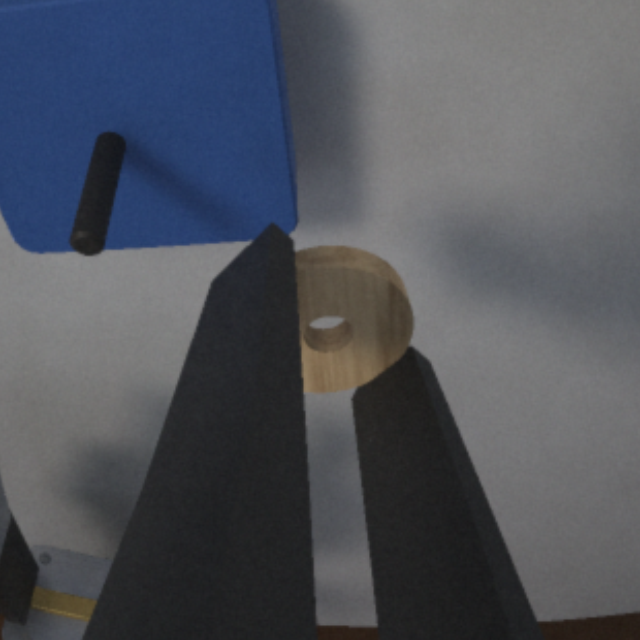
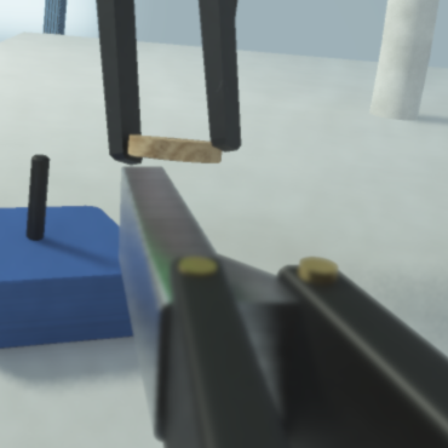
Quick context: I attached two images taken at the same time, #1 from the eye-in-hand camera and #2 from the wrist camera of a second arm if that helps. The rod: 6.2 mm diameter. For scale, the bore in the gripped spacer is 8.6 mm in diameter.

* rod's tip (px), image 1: [86, 246]
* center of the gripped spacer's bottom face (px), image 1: [325, 311]
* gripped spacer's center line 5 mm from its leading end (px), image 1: [327, 330]
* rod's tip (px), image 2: [40, 156]
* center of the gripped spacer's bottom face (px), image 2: [174, 158]
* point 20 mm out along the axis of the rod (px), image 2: [45, 96]
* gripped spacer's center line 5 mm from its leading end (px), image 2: [175, 142]
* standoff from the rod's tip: 3.7 mm
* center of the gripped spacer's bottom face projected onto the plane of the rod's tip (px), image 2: [172, 169]
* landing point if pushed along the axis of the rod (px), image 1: [324, 295]
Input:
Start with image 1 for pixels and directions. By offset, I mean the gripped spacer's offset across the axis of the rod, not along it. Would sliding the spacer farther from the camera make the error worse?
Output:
Yes
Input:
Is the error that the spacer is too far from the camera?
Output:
Yes
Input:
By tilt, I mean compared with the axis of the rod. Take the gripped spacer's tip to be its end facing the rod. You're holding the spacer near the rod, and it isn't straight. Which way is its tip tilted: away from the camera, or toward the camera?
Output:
away
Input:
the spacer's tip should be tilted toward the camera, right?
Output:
yes
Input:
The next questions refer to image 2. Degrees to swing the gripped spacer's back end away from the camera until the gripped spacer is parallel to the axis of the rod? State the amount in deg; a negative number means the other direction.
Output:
-10
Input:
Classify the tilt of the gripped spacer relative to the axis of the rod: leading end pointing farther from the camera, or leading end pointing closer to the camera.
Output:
closer
